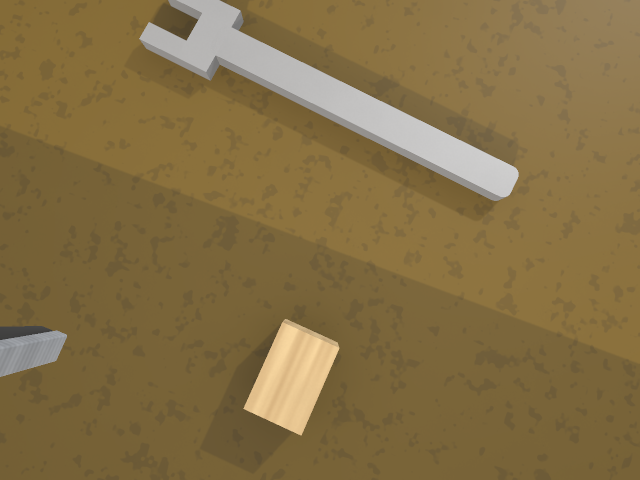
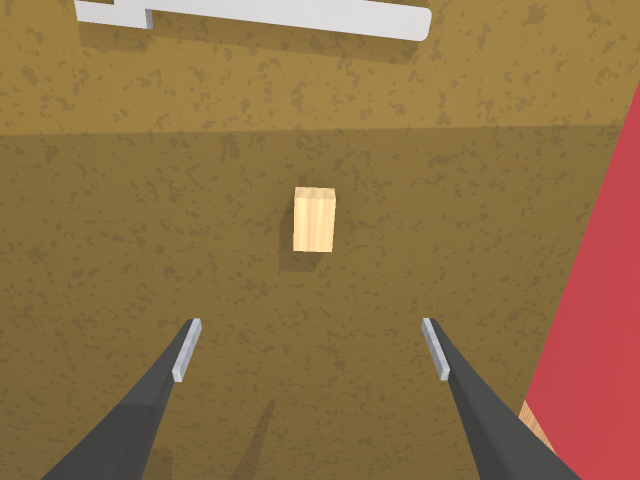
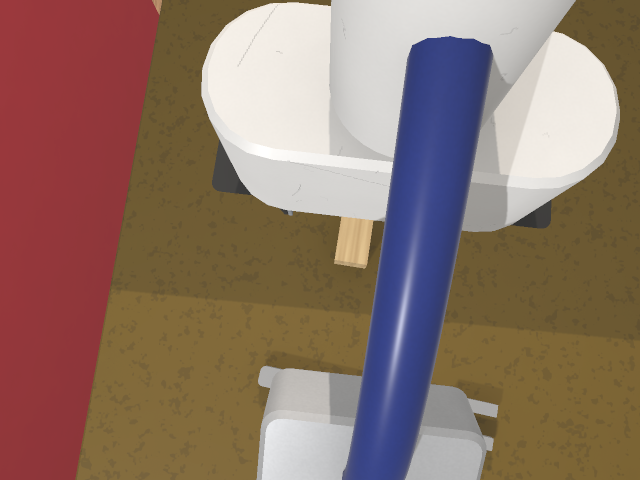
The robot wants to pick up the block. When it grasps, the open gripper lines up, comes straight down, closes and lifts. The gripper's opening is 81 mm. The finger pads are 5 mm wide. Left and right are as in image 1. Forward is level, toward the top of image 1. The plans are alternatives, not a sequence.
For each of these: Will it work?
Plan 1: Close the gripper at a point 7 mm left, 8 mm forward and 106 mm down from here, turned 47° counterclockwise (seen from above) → No
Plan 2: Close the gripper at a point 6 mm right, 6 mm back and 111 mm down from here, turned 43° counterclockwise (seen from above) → Yes
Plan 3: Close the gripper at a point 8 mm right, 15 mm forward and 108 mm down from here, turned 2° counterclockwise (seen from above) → No
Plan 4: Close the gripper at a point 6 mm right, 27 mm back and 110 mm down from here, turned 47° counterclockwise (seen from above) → No
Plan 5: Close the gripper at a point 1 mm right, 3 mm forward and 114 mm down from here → Yes
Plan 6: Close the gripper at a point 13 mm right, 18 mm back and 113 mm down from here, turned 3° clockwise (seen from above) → Yes
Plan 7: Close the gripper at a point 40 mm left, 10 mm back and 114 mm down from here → No
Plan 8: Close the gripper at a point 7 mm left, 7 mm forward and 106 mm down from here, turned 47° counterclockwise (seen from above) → No
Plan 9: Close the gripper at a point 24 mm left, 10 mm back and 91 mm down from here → No
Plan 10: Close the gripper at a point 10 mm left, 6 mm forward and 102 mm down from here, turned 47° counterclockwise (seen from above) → No
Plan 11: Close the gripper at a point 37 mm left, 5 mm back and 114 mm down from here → No
